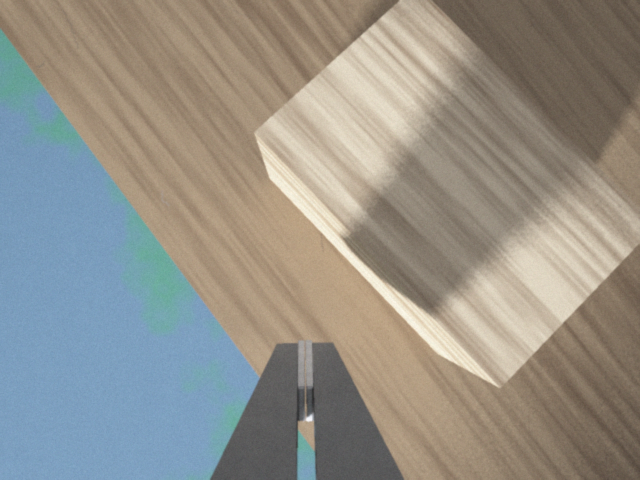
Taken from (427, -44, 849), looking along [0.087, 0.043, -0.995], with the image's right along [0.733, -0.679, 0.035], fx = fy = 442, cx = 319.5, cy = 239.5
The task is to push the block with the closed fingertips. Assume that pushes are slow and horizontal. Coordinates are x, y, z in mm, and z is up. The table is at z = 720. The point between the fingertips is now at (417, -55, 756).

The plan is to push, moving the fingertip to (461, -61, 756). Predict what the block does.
It slides, and turns counterclockwise by about 25° (seen from above).

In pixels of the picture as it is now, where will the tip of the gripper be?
(475, 231)

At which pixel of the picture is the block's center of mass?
(428, 197)

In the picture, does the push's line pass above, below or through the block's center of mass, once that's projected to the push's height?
Below it

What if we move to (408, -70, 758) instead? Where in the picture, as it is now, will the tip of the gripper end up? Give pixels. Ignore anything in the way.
(322, 444)

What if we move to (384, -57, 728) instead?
(214, 431)

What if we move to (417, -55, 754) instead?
(305, 354)

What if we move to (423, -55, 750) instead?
(324, 333)

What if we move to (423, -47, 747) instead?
(299, 306)

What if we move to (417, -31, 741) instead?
(238, 271)

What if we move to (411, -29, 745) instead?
(211, 281)

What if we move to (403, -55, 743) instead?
(259, 389)
